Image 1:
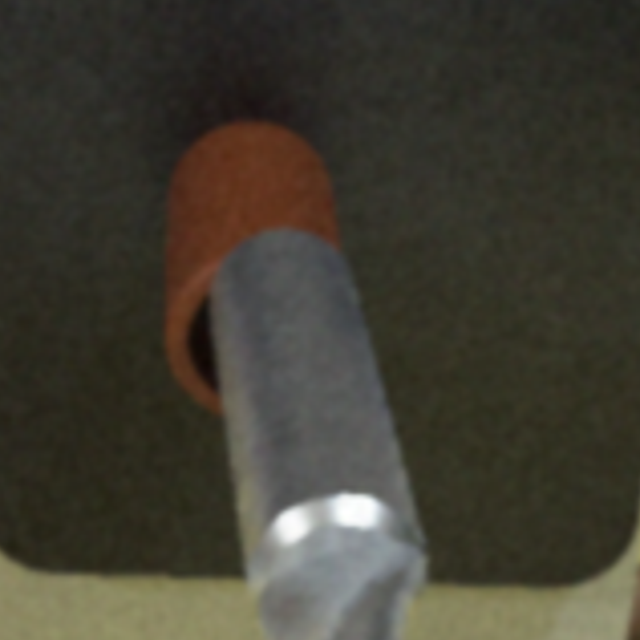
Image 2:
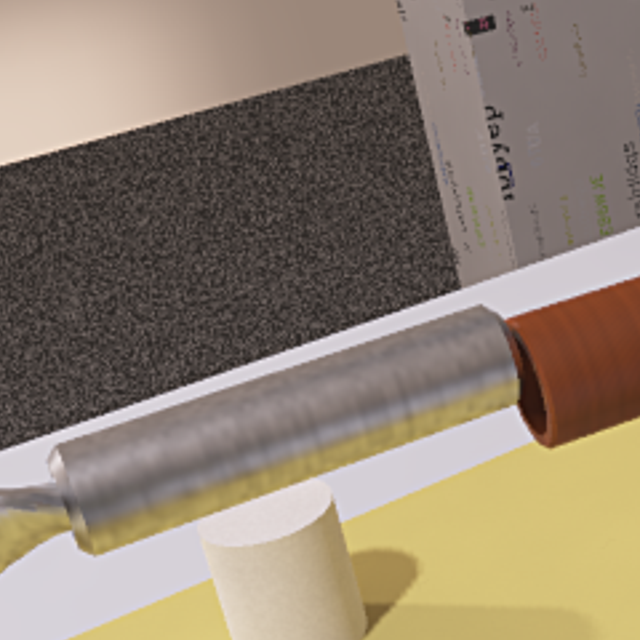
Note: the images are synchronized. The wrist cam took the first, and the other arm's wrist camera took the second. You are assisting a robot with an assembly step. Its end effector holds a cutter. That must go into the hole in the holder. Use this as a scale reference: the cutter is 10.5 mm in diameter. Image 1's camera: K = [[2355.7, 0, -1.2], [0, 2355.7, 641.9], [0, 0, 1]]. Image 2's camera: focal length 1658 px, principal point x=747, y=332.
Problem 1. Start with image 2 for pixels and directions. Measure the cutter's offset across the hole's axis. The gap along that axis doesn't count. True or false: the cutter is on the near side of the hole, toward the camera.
True

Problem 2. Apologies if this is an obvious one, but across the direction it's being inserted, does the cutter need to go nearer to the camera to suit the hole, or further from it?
further

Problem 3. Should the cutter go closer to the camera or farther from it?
Farther

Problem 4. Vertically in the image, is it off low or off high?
High

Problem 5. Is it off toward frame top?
Yes

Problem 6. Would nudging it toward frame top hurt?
Yes

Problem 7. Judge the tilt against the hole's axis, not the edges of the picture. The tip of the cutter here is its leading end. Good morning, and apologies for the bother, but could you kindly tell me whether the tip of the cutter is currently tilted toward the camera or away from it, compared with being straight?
Away
